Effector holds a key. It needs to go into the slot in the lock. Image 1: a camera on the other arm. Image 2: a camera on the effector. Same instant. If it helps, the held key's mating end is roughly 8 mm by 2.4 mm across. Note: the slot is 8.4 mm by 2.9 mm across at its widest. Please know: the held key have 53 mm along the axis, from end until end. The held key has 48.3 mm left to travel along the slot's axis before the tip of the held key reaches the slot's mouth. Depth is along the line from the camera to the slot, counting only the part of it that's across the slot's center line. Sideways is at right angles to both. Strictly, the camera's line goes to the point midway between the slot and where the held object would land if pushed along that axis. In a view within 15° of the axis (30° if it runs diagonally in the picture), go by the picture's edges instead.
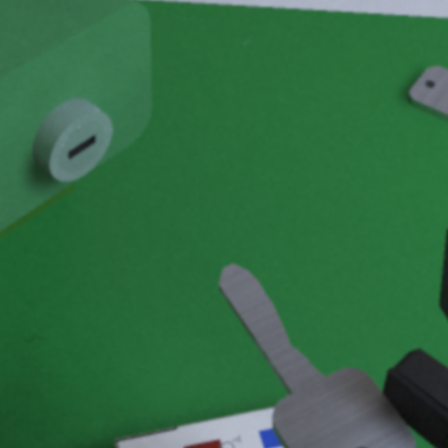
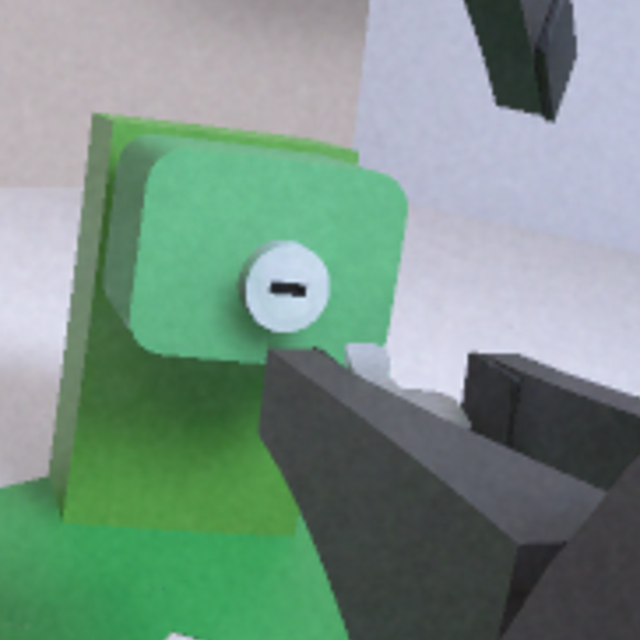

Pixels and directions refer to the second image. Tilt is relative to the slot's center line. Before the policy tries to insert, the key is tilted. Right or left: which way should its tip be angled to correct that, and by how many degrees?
Left, 16 degrees
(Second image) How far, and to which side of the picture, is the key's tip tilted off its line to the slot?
16° to the right
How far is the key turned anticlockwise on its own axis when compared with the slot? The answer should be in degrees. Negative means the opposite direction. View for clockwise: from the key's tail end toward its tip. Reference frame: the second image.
3
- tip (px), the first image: x=228, y=269
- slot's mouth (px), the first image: x=81, y=147
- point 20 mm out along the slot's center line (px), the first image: x=138, y=193
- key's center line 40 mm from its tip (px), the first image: x=334, y=421
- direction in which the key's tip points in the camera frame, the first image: [-0.45, -0.64, 0.62]
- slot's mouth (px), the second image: x=288, y=289
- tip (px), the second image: x=365, y=349
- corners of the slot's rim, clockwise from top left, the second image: x=270, y=280, x=307, y=284, x=305, y=297, x=268, y=293
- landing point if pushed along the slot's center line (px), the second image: x=287, y=292
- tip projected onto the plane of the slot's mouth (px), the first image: x=81, y=149
